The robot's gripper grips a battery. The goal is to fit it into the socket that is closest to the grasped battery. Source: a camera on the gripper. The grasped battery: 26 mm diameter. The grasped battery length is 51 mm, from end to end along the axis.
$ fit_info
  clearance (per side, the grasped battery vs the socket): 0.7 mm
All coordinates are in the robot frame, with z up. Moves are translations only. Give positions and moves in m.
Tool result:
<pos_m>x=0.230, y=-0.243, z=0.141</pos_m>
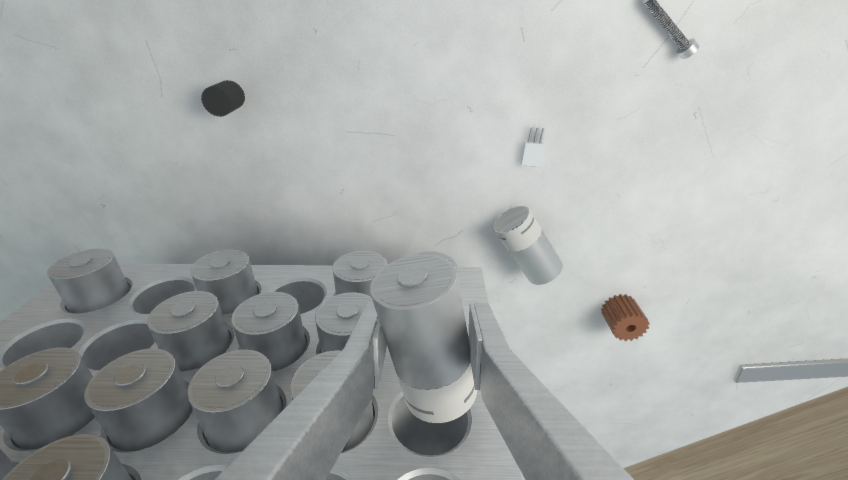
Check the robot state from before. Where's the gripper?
x=0.230, y=-0.243, z=0.141
